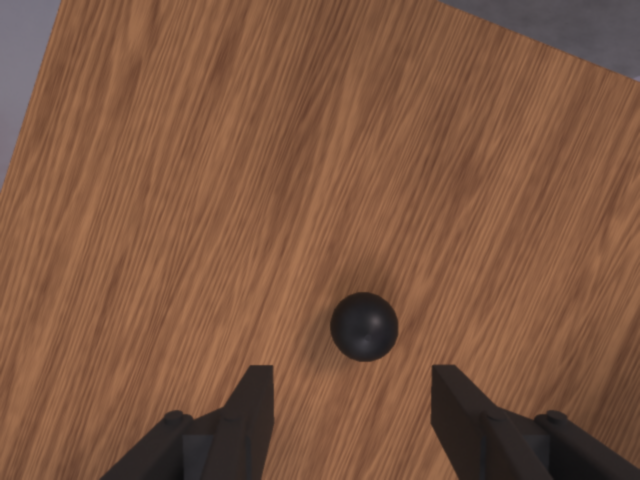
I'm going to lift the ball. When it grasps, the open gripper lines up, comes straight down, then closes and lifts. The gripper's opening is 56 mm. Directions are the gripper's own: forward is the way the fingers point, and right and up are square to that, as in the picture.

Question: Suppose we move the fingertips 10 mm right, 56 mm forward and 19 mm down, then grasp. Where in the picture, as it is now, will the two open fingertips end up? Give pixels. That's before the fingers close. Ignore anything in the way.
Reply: (309, 377) and (420, 377)

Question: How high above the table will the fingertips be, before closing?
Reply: 19 mm

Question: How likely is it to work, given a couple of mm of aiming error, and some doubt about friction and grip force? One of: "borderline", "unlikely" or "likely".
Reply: unlikely
